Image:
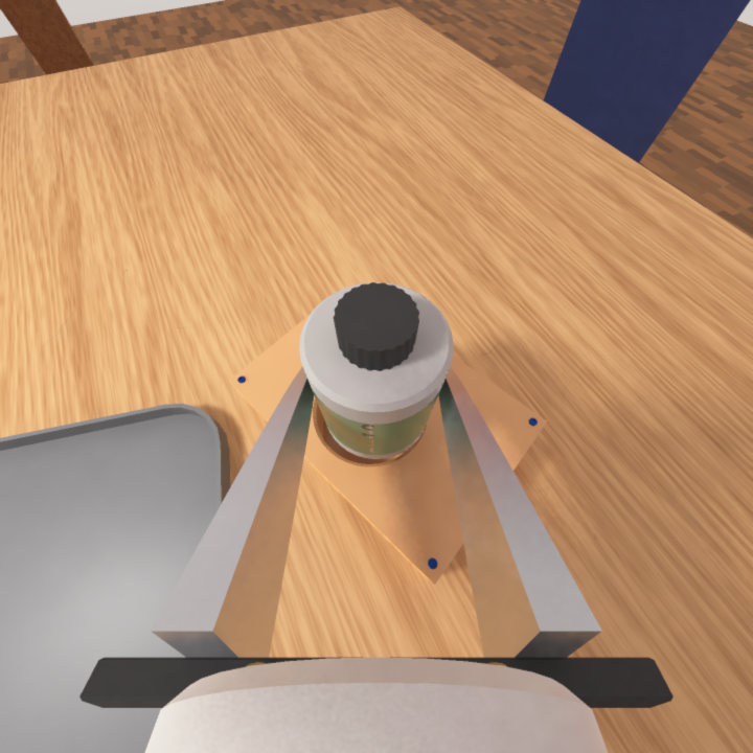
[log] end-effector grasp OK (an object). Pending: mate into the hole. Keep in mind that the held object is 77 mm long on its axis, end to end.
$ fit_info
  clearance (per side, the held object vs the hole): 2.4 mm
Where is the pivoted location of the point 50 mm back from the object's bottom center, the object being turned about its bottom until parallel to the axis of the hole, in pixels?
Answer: (376, 359)
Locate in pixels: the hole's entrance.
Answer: (370, 408)
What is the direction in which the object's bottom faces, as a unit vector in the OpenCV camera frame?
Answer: [0.00, 0.46, 0.89]
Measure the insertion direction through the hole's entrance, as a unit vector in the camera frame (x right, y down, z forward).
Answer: [0.00, 0.46, 0.89]
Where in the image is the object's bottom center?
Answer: (376, 408)
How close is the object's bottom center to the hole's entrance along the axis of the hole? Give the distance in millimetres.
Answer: 4 mm
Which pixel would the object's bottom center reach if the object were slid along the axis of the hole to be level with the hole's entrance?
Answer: (376, 411)
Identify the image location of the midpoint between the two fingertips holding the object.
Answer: (376, 375)
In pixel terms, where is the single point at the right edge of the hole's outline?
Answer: (424, 407)
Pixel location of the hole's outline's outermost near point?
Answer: (371, 463)
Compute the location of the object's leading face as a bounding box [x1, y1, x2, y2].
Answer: [329, 367, 423, 455]
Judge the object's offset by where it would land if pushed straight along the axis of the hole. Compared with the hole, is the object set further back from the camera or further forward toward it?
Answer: Further forward
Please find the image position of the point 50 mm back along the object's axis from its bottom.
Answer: (376, 359)
